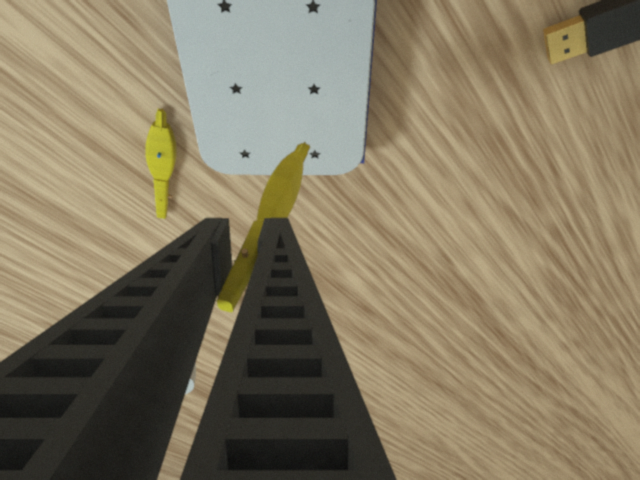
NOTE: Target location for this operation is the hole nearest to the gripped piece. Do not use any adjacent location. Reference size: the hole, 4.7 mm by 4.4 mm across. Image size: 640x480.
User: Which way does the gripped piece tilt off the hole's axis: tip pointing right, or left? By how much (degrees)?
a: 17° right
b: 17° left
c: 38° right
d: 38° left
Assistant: a

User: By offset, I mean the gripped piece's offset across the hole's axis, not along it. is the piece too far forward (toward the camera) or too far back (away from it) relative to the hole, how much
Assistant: too far forward, 0.8 mm

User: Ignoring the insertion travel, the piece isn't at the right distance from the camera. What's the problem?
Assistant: It's too close to the camera.

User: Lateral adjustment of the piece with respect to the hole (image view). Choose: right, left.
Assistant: Right

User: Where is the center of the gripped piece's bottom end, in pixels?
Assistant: [305, 145]

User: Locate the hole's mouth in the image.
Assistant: [314, 89]

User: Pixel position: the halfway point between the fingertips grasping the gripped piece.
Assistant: [248, 243]

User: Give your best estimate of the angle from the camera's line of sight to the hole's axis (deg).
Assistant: 33°

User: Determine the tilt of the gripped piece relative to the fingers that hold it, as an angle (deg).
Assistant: 31°

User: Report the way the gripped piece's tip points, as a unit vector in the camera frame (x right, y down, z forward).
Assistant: [0.29, -0.73, 0.62]

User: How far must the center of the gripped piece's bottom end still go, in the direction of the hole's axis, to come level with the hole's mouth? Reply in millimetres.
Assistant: 30.2 mm

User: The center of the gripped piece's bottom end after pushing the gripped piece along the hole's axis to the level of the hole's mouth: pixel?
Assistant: [307, 87]

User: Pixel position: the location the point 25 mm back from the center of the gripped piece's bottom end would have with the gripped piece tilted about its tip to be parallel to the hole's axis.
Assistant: [302, 205]

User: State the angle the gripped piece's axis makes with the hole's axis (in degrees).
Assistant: 17°
